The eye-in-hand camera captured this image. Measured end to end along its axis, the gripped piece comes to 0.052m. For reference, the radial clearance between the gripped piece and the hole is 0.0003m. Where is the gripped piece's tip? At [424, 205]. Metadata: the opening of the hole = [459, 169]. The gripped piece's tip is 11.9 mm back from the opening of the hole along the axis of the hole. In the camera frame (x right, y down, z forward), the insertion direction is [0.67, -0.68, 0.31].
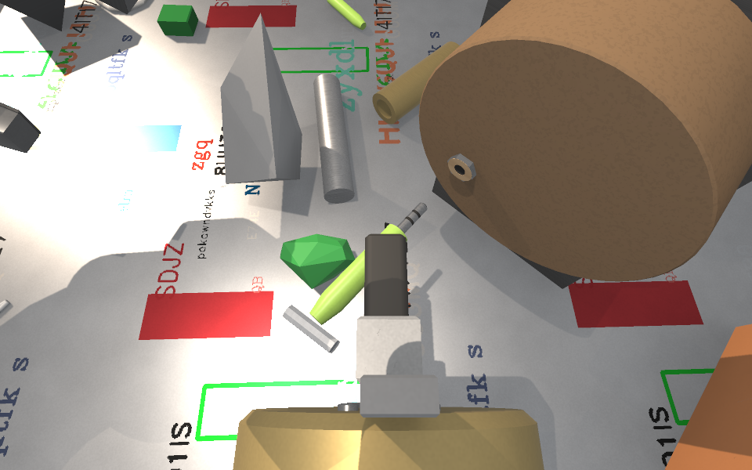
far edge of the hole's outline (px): [457, 172]
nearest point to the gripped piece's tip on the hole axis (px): [437, 193]
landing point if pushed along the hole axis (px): [445, 183]
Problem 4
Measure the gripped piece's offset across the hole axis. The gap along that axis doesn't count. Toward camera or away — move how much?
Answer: 12.5 mm toward the camera.
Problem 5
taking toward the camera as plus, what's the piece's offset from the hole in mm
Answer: -12.5 mm
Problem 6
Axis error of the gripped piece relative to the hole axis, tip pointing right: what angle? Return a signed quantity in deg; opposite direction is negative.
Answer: 0
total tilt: 0°
